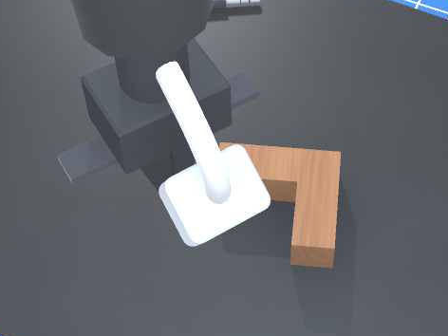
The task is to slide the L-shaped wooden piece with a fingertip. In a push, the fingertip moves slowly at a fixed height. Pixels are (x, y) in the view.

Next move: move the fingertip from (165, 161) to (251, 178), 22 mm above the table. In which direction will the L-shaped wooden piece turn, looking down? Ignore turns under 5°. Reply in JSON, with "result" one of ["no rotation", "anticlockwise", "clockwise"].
{"result": "no rotation"}
